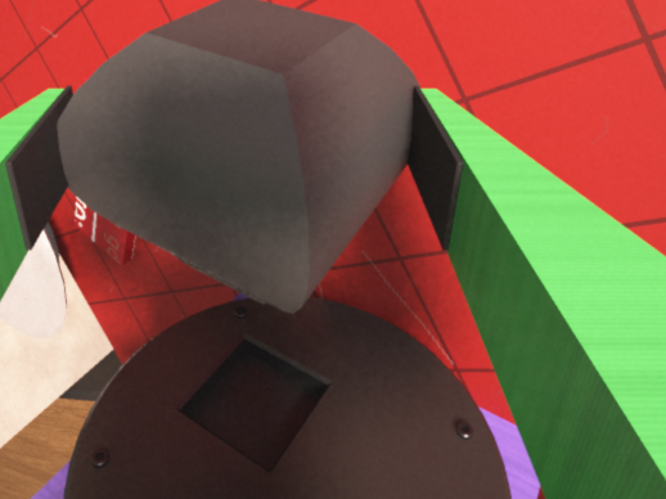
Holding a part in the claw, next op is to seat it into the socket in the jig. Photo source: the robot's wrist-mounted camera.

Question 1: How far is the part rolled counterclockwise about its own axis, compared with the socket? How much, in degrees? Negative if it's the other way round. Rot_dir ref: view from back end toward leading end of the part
2

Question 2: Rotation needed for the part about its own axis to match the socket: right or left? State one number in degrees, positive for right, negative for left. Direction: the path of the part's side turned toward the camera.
-2

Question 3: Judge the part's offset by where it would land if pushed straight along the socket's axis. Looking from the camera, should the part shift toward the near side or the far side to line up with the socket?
Far side

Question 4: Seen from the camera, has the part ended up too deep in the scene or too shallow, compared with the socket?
Too shallow

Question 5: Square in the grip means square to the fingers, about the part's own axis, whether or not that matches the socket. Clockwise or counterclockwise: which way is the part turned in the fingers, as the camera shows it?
clockwise

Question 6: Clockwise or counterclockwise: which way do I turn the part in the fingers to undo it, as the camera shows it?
counterclockwise

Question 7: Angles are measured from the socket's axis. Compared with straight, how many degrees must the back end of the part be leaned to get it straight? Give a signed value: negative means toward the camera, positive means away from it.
+4°

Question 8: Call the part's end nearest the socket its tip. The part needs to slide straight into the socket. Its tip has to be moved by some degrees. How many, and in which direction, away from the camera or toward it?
4 degrees, toward the camera.
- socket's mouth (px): (255, 394)
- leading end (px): (249, 254)
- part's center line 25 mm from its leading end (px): (251, 165)
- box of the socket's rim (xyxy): [179, 336, 327, 467]
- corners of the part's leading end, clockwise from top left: (184, 263), (237, 213), (310, 246), (263, 304)
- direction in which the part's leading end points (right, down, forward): [-0.04, 0.86, 0.50]
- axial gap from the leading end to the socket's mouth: 48 mm
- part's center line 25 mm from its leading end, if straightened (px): (247, 160)
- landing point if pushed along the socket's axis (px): (252, 396)
